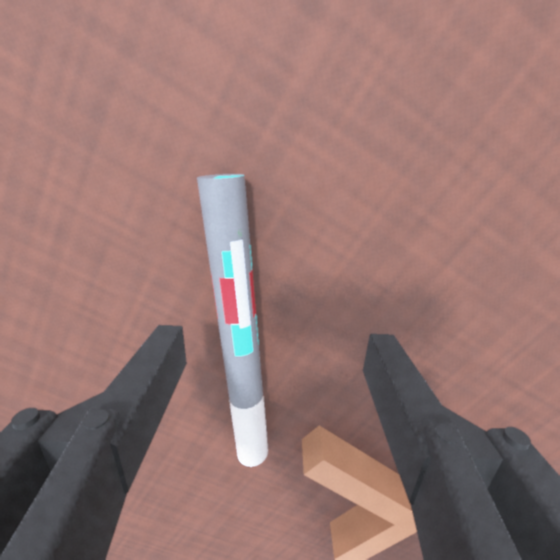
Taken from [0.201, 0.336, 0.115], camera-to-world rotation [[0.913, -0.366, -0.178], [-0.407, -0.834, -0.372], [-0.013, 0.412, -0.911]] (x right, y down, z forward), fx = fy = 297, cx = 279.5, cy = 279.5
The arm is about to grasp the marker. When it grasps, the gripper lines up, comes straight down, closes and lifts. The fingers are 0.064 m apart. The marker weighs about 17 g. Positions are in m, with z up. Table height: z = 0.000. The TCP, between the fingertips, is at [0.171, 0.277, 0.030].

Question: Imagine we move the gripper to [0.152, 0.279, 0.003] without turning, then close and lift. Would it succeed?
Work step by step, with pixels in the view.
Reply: Open fingertips: [164, 320] and [308, 326]
Their height above the table: 0.003 m
Way in: clear.
The fingers overlap it by 0.013 m from their tips.
Width at the pads: 0.016 m
Once gripped, the pads press on it head-on.
Weight: about 17 g
Center of mass: [240, 344], 0.008 m horizontally from the middle of where it's gripped
The pads can hold that.
Answer: Yes
